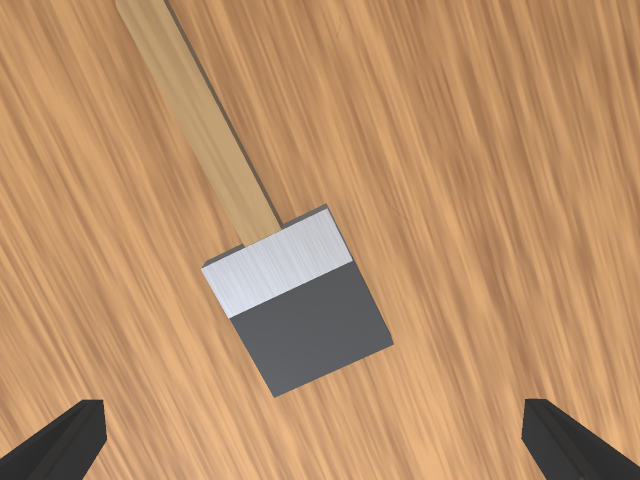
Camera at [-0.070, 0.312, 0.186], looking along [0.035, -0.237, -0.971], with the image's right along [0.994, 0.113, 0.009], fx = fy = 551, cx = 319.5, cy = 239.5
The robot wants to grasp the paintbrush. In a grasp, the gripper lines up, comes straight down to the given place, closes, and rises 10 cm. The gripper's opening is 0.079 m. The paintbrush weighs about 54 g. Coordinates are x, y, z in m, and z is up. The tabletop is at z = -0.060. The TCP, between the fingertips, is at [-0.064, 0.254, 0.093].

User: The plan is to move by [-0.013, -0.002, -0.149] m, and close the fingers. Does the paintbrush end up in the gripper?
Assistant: Yes

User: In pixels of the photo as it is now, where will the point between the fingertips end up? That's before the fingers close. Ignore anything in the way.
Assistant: [285, 236]

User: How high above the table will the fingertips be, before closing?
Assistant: 0.004 m

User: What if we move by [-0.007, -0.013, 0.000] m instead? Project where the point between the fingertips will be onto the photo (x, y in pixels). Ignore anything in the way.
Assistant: [269, 475]

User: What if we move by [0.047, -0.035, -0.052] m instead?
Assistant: [457, 441]

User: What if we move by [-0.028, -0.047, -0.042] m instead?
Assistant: [199, 476]
